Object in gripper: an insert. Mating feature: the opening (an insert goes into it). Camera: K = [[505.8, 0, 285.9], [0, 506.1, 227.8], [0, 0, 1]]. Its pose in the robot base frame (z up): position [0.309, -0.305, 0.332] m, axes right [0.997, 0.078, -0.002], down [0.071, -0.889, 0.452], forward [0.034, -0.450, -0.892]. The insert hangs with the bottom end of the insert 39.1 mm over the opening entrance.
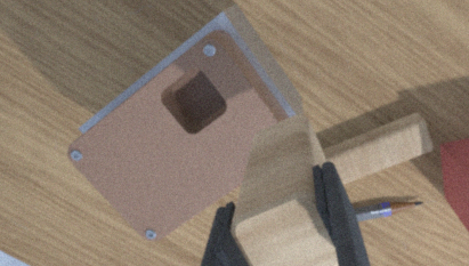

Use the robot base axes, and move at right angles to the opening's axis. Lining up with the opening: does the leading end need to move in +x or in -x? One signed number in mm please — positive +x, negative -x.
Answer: -42.5

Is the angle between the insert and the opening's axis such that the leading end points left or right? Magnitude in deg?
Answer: right, 1°

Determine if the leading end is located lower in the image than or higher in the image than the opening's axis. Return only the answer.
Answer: lower

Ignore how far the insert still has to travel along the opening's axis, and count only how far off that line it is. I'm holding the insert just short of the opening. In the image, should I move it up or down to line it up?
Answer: up

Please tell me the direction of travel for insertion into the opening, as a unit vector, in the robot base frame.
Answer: [0.00, 0.00, -1.00]

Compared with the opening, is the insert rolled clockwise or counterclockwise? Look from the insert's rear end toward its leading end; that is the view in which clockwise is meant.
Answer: clockwise

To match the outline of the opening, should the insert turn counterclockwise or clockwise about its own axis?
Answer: counterclockwise

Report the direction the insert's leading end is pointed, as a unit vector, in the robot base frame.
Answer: [0.01, -0.01, -1.00]

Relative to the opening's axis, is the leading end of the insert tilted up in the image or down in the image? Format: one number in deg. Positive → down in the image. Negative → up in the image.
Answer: 1
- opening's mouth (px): (193, 102)
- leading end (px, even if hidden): (289, 149)
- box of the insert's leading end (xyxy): [253, 113, 324, 182]
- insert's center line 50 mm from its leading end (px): (288, 200)
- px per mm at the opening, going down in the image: 2.3
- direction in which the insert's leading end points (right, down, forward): [0.01, -0.44, 0.90]
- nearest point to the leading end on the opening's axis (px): (176, 126)
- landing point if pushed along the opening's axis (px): (289, 122)
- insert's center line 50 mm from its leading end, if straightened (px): (290, 203)
